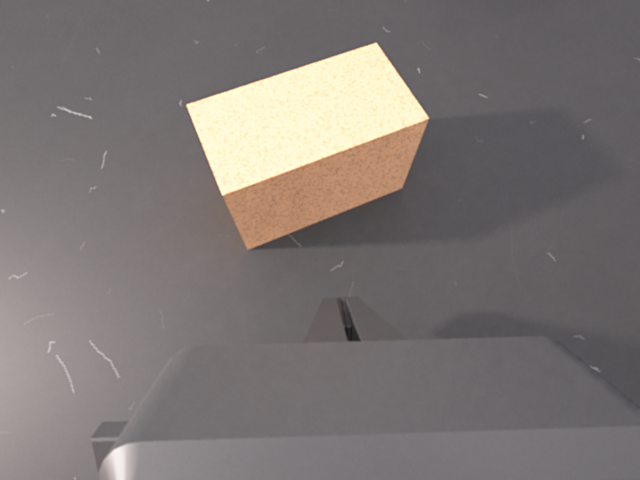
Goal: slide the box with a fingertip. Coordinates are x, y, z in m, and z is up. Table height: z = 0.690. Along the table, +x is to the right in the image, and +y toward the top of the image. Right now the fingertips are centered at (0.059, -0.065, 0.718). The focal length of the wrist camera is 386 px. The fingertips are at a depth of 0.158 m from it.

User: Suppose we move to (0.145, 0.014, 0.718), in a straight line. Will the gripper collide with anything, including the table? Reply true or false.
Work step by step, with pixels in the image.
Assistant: Path of the gripper's tip: (340, 310) to (514, 150)
Height above the table: 0.028 m to 0.028 m
Nothing is in the way.
Answer: false

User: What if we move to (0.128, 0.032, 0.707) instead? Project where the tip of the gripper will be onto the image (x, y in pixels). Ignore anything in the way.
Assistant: (464, 135)

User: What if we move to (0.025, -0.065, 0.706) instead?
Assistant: (261, 316)
